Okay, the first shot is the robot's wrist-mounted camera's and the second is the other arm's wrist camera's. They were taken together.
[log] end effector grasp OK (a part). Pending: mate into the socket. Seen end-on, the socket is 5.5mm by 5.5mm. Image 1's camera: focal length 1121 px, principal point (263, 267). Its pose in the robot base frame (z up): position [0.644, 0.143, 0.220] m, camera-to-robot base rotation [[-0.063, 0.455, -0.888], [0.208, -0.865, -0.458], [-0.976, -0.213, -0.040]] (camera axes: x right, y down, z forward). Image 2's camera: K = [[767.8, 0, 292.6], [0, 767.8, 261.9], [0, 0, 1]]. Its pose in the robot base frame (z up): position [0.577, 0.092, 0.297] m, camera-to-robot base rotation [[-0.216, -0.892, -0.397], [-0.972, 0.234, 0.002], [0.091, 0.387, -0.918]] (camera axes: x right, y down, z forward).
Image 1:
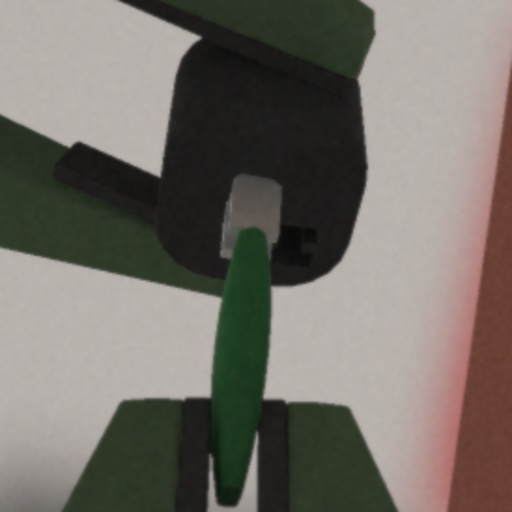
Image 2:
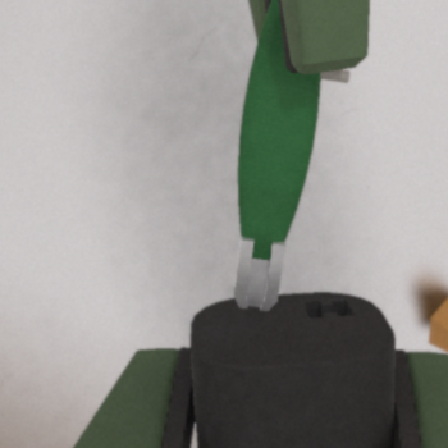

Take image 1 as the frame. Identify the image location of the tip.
(253, 187)

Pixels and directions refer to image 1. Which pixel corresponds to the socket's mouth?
(290, 246)

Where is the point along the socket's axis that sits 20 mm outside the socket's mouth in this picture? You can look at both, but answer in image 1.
(291, 375)

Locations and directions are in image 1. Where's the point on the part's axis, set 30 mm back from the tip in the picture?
(234, 438)

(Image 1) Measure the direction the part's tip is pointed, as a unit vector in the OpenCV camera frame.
[0.05, -0.75, 0.66]

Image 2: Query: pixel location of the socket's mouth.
(328, 308)

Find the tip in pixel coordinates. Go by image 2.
(253, 304)

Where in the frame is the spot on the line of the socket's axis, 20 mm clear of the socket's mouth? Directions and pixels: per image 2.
(326, 146)

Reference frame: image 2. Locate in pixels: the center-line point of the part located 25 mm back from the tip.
(284, 81)

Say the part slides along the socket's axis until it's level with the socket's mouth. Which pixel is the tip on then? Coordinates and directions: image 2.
(254, 330)

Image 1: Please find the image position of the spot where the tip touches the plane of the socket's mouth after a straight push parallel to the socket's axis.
(254, 169)

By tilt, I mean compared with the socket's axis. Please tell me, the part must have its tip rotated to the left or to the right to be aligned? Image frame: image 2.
To the right.

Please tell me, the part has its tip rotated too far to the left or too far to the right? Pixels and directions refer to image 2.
Too far to the left.

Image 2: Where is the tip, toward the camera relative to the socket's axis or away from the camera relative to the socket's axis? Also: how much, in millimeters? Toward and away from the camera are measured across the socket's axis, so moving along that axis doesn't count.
Toward, 6.5 mm

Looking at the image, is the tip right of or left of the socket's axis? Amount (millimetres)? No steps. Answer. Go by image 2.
Left, 8.8 mm

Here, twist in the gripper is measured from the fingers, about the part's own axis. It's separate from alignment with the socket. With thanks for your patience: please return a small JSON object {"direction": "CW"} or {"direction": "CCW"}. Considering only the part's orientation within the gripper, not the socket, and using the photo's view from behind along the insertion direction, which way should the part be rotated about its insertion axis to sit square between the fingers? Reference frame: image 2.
{"direction": "CCW"}

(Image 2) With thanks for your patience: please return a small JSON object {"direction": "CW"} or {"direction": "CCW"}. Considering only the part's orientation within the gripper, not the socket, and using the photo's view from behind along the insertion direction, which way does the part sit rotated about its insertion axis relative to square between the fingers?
{"direction": "CW"}

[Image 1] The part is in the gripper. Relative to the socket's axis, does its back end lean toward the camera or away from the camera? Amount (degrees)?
Away, 10°

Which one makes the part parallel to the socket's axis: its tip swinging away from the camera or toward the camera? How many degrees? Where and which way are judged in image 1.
Away, 10°
